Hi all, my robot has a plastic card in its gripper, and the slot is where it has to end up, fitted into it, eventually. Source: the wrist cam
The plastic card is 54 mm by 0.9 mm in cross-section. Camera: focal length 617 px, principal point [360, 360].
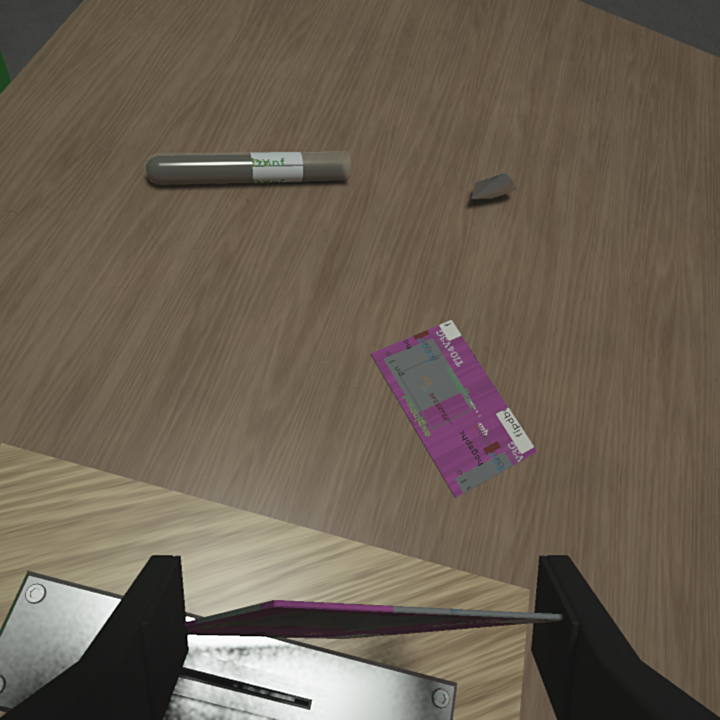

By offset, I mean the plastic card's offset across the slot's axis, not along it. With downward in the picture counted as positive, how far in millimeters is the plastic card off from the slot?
-10.8 mm
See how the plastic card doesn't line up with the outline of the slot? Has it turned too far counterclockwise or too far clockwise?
counterclockwise
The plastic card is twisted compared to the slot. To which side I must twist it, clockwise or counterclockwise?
Clockwise
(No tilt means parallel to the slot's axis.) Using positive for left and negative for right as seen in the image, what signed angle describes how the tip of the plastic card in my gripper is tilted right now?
16°
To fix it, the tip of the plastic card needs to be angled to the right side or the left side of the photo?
It needs to be angled to the right side.
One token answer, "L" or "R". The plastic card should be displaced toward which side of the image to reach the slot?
L
